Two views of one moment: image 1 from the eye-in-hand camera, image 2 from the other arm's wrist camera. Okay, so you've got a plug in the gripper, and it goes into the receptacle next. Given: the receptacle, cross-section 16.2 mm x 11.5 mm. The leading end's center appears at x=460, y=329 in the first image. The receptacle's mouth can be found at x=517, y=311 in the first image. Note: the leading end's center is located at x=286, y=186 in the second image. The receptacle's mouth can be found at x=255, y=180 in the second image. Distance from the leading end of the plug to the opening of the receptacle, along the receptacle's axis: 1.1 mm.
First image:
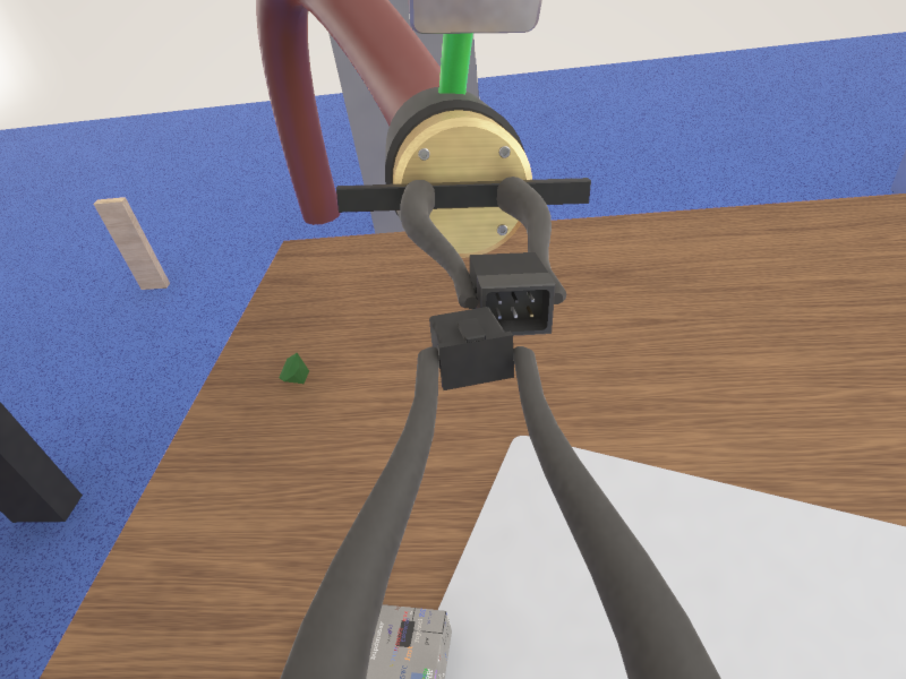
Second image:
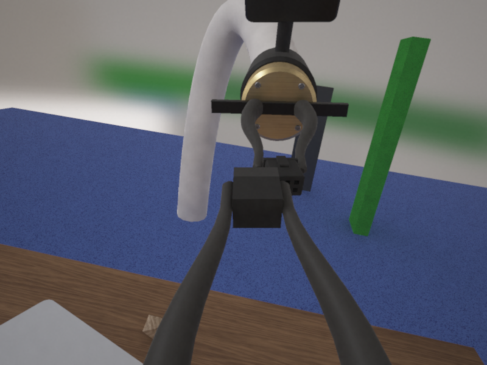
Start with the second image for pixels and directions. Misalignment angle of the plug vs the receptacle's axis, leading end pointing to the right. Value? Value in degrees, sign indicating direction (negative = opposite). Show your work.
Leading end at x=286, y=186
10 mm back along its center line: x=282, y=175
If it were straight, that would be at x=284, y=175
The difference has a component of 2.5 px to the left
At about 2.08 px/mm, that's 2.5 / 2.08 = 1.2 mm
Its back end leans asin(1.2 / 10) = 7° that way, so its leading end points to the right
So: 7

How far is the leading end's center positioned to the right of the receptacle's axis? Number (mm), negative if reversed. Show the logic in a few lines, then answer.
Leading end at x=286, y=186, receptacle at x=255, y=180
Gap along the axis ≈ 1.1 mm
Pushed straight in, it lands at x=287, y=187
Its miss has a component of 30.7 px to the right
Scale that way ≈ 2.22 px/mm
Offset = 30.7 / 2.22 = 13.8 mm
So: 13.8

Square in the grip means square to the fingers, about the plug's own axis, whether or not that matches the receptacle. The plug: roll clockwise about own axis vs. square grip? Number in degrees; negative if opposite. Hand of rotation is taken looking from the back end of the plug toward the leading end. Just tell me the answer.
-4

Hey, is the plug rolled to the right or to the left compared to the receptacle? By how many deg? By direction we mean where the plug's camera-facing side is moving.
Right, 4°

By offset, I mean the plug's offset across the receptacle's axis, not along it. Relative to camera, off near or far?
Far

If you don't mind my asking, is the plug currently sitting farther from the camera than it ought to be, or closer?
farther
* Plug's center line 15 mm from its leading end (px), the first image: x=475, y=358
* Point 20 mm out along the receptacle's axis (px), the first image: x=534, y=349
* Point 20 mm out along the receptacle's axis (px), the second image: x=254, y=159
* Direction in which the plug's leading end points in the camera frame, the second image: [0.12, 0.54, -0.83]
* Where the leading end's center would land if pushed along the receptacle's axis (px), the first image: x=460, y=328
